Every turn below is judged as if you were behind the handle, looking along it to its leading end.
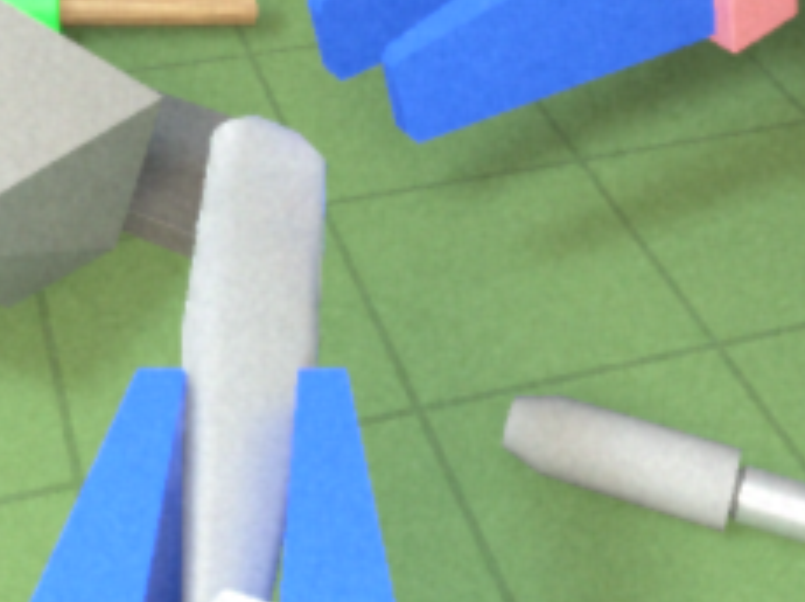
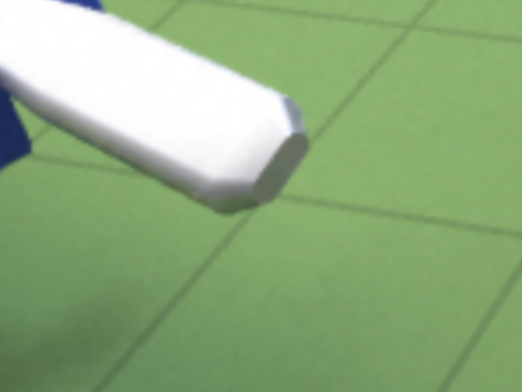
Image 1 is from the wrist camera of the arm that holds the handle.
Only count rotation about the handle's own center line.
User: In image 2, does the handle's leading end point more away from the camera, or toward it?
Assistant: toward
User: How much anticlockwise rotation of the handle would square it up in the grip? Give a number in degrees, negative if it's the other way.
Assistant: 28
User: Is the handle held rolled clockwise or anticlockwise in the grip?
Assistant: clockwise
